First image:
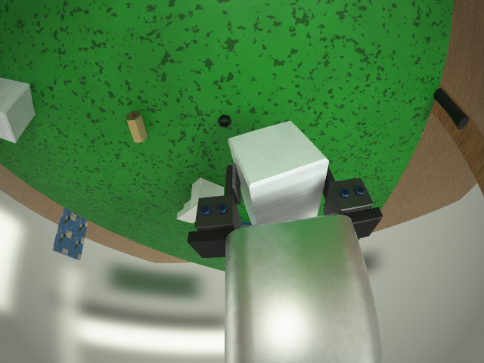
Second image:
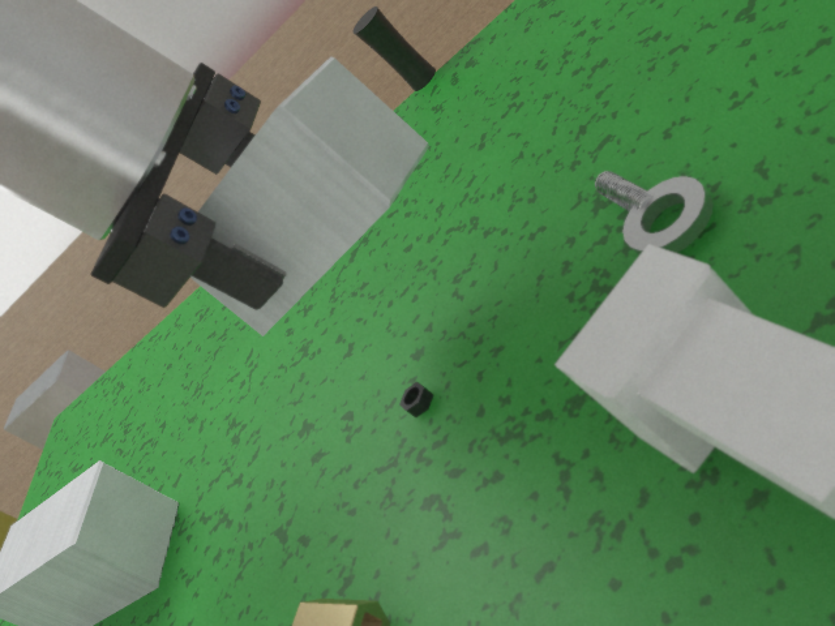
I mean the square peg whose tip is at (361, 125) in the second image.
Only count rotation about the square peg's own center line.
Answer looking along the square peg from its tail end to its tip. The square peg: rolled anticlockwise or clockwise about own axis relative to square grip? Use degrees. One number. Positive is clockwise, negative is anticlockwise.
-16

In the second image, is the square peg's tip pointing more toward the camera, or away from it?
Toward
